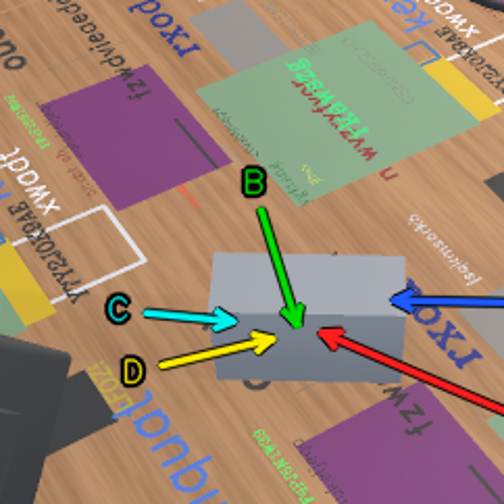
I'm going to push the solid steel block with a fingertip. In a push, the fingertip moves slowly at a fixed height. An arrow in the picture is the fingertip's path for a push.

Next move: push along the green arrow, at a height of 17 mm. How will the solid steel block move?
It slides, and turns counterclockwise by about 65° (seen from above).

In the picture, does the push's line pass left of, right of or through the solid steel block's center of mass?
Left of it

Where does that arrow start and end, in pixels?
From (261, 210) to (297, 324)
